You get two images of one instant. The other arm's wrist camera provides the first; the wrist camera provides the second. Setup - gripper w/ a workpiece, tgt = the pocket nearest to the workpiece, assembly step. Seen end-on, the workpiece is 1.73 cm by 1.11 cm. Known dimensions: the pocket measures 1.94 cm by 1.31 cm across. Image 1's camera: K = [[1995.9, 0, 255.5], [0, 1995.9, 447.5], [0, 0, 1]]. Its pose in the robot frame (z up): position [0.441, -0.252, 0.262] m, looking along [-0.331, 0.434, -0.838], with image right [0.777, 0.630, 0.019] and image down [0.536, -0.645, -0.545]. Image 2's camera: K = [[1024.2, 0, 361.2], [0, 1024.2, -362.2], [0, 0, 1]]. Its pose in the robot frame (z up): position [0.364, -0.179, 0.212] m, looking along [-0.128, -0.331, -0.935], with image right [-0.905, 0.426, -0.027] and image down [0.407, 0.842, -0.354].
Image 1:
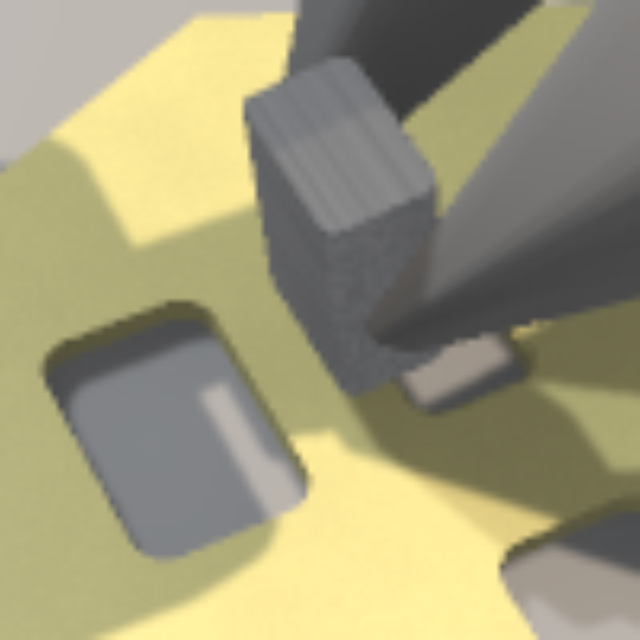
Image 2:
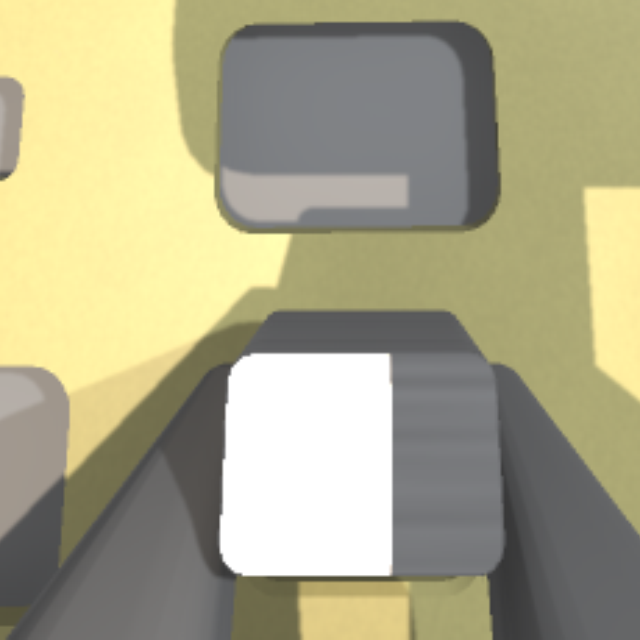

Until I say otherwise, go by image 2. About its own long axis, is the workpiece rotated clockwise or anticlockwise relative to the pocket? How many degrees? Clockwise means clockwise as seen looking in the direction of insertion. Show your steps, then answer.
Across its leading end, its midline runs from (258, 388) to (464, 388)
Matched to the pocket, that would run from (258, 390) to (464, 387)
So it's rolled about 1° clockwise
So: clockwise, 1°
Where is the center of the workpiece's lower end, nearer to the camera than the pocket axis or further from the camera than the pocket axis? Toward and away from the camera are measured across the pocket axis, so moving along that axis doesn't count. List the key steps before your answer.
Image 2: leading end at (361, 388), pocket at (360, 489)
Image 1: leading end at (356, 312), pocket at (434, 319)
Let g be the gap along the axis, d the offset away from image 2's camera, and s the offset to the right in image 2
s ≈ -0.5 mm
In image 2 it looks -6.5 mm out along the axis: 0.33 g + 0.95 d + 0.01 s = -6.5
In image 1 it looks -0.4 mm out along the axis: 0.6 g + 0.41 d + 0.69 s = -0.4
Solving: g = 6.0 mm, d = -8.9 mm
So: nearer
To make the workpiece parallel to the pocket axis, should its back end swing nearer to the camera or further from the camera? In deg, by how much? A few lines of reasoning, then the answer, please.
If it were straight, the workpiece would be seen about 16° from end-on
It's seen about 8° from end-on
Its back end leans 16 - 8 = 8° nearer to the camera, so its leading end points further from the camera
So: further, 8°
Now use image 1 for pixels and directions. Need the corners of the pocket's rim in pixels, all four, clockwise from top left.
(330, 273), (443, 229), (541, 368), (424, 416)
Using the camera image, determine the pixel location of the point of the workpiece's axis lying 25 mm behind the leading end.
(337, 143)
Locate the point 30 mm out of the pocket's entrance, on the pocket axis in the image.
(466, 113)
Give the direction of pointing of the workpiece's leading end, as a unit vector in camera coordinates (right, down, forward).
[0.11, 0.52, 0.85]
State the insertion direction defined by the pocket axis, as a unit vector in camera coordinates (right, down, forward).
[-0.02, 0.55, 0.84]
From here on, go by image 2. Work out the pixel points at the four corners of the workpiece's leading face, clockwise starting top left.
(261, 310), (461, 310), (468, 472), (255, 472)
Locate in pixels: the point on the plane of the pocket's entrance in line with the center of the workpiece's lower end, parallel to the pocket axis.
(363, 366)
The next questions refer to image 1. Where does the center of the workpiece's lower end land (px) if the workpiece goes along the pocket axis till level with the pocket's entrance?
(352, 348)
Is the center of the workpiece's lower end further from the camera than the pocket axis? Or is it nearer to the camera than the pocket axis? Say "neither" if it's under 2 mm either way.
nearer
